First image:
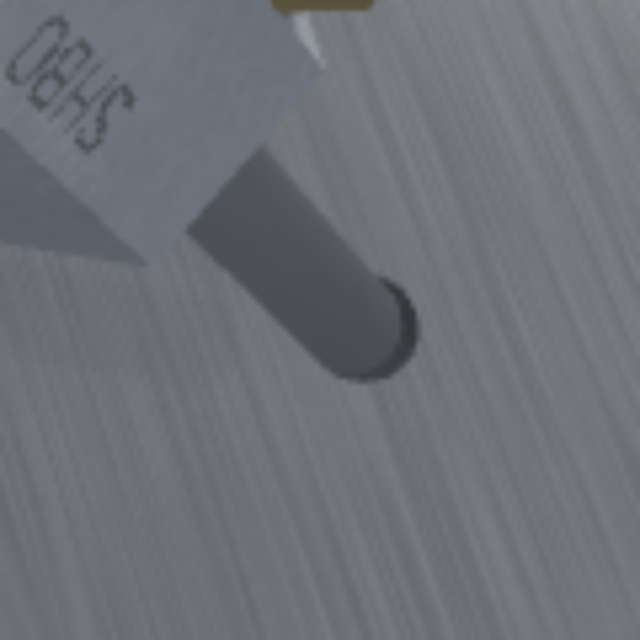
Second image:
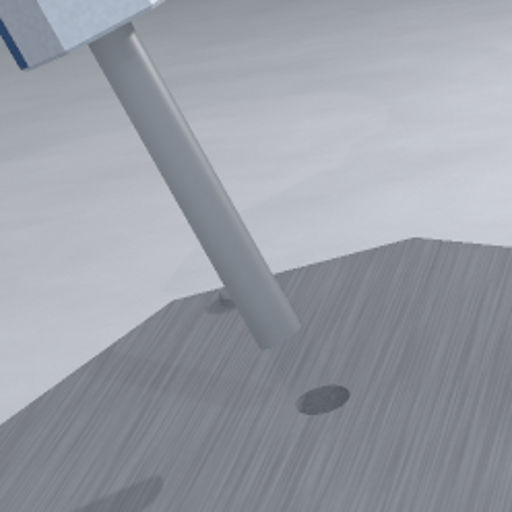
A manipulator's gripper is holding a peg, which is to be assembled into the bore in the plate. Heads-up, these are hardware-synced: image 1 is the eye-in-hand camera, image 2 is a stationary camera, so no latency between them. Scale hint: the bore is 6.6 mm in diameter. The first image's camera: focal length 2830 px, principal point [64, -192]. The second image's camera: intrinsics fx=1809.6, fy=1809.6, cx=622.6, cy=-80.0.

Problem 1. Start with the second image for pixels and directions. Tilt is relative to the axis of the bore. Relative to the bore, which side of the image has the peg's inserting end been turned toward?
Right
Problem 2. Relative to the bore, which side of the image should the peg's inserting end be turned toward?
Left
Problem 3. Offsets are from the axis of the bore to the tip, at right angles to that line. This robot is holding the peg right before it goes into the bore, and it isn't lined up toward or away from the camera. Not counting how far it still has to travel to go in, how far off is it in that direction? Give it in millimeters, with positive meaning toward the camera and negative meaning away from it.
+1.8 mm
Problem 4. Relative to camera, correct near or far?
Far
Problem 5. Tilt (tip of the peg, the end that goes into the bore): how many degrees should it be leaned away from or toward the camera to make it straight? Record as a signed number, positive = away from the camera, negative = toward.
11°
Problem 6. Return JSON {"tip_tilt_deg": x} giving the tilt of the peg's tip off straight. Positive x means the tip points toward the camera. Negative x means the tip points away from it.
{"tip_tilt_deg": 11}
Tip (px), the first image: [352, 326]
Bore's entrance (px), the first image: [361, 326]
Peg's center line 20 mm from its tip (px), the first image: [241, 206]
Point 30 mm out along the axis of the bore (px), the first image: [420, 123]
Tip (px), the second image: [280, 336]
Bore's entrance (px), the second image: [322, 399]
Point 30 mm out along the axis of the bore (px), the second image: [275, 167]
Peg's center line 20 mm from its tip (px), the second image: [196, 188]
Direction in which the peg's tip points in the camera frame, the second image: [0.45, 0.88, 0.13]
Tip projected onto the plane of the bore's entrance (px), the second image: [296, 413]
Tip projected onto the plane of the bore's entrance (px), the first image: [335, 384]
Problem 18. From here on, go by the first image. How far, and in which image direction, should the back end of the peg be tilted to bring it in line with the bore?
19° to the right
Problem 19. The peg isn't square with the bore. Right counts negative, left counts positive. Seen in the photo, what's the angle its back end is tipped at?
19°
